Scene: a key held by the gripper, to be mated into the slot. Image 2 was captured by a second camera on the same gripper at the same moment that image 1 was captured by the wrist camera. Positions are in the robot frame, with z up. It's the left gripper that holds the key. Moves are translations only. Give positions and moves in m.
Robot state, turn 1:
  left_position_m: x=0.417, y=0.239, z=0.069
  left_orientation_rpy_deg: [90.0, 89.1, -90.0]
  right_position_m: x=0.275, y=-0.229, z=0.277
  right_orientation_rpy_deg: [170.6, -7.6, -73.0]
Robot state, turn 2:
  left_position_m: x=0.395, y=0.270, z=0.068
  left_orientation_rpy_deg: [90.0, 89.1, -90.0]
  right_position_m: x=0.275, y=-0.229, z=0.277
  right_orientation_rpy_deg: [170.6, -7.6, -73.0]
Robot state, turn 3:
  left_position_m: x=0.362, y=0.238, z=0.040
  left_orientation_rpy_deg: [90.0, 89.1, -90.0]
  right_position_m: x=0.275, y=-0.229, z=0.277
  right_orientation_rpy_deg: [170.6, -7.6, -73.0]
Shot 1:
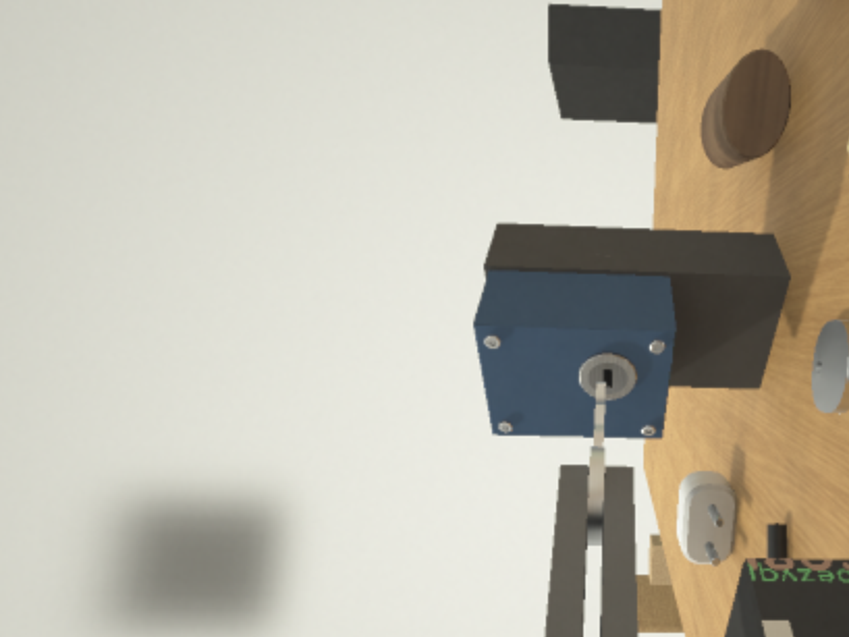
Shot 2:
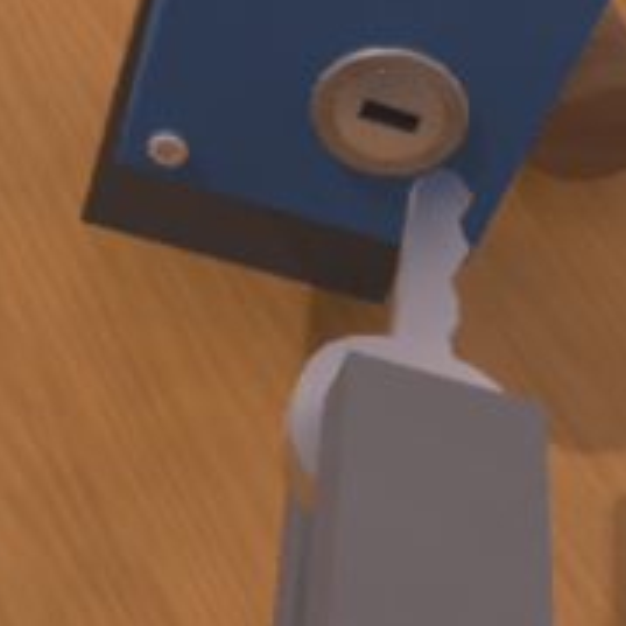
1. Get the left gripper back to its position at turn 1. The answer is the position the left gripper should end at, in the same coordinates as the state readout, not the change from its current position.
x=0.417, y=0.239, z=0.069

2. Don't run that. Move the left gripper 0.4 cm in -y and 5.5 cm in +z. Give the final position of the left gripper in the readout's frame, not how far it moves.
x=0.362, y=0.234, z=0.095

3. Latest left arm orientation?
[90.0, 89.1, -90.0]
